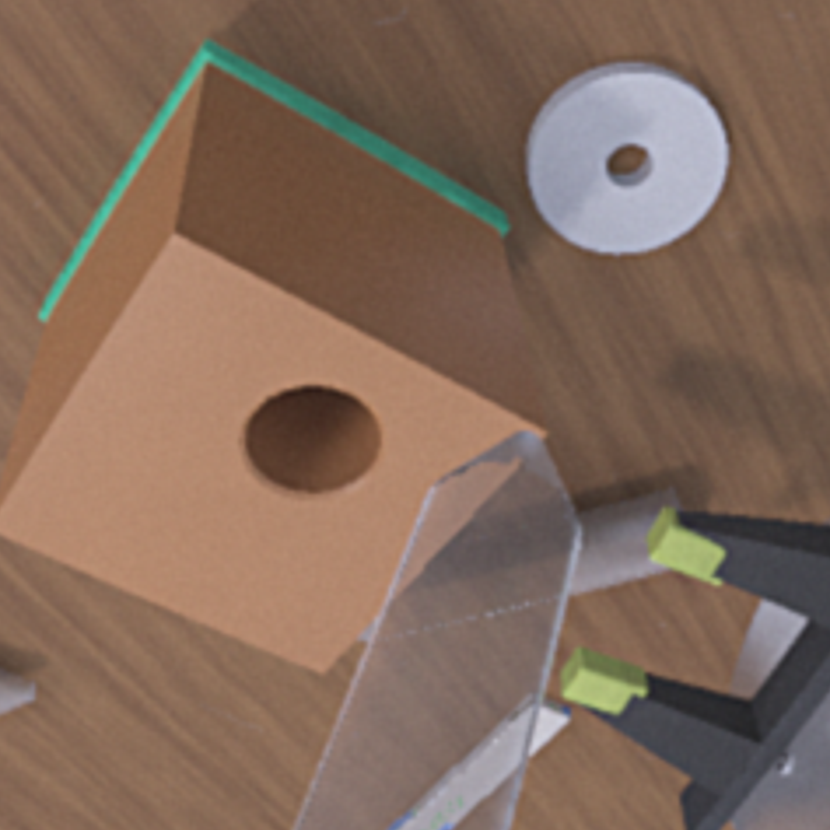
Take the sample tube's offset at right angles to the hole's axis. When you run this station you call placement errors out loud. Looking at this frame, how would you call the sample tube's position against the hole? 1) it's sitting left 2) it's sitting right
2
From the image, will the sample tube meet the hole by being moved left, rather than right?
Yes
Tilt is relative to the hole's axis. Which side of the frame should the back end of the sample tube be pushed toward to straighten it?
Right
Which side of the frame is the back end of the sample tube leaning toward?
Left
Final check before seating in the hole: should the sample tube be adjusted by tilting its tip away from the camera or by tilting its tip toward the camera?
It should be adjusted by tilting its tip 4° toward the camera.
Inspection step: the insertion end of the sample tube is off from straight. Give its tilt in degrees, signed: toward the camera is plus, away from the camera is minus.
-4°
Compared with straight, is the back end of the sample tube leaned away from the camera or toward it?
Toward the camera
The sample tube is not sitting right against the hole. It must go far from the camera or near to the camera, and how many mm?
Far from the camera, by 27.9 mm.
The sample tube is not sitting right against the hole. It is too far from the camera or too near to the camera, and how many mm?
Too near to the camera, by 27.9 mm.
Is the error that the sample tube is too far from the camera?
No
